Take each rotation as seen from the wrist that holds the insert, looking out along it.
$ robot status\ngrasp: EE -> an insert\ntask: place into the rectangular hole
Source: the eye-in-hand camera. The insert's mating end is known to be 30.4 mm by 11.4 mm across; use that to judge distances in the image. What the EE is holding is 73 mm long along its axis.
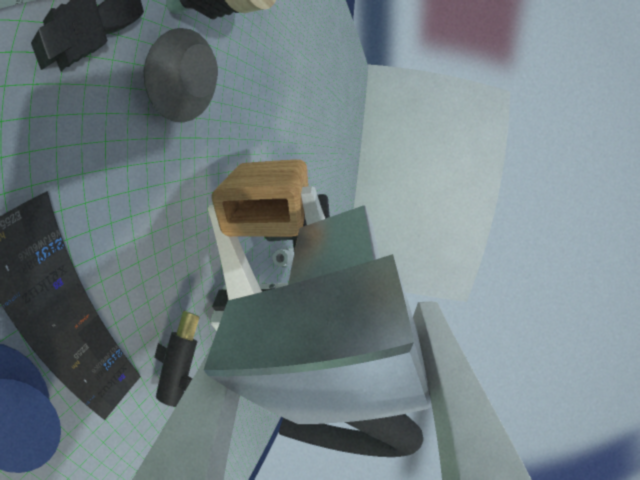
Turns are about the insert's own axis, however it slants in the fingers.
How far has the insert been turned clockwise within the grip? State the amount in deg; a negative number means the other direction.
-22
